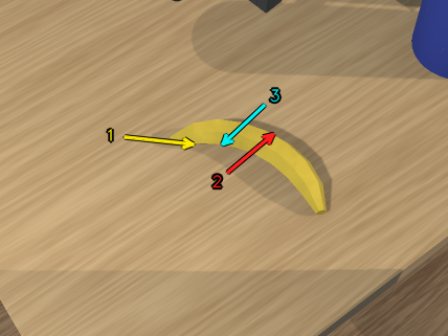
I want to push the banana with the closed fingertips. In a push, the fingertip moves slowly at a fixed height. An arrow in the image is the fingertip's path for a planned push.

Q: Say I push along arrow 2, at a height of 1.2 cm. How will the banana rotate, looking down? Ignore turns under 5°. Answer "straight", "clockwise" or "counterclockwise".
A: clockwise
